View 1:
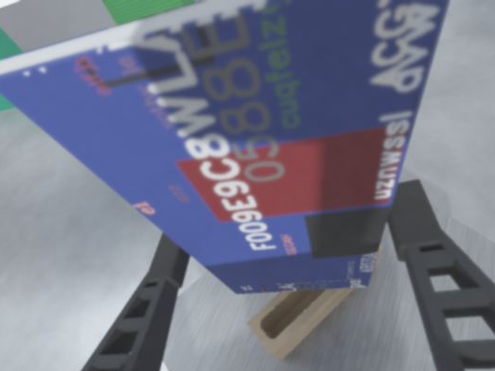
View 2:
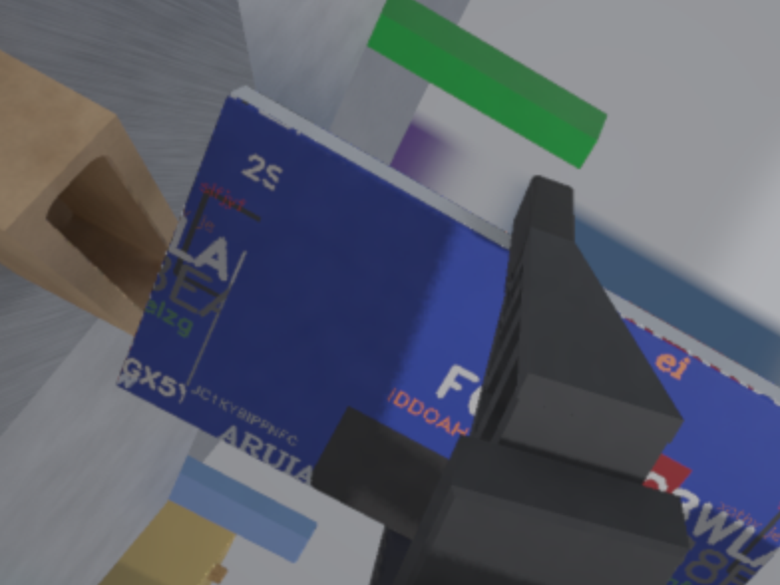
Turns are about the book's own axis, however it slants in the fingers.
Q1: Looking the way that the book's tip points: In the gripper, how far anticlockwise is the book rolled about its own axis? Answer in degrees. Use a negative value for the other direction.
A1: -1
